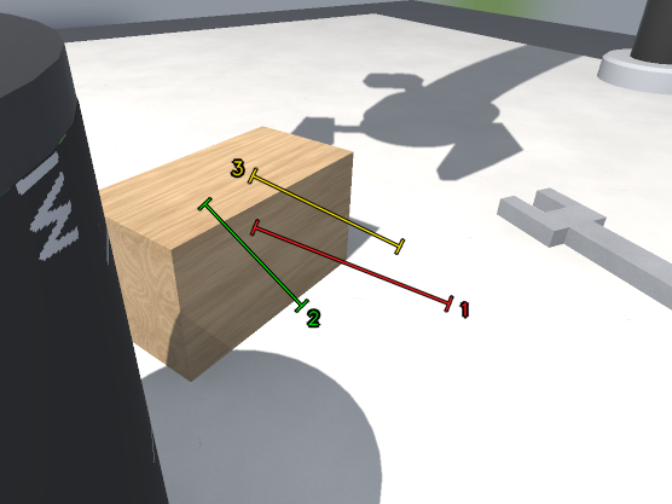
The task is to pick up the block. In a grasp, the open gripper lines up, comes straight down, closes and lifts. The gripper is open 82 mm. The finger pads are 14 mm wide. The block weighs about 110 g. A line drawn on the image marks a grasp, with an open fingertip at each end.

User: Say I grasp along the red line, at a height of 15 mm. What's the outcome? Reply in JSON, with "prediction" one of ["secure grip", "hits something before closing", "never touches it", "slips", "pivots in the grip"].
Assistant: {"prediction": "hits something before closing"}
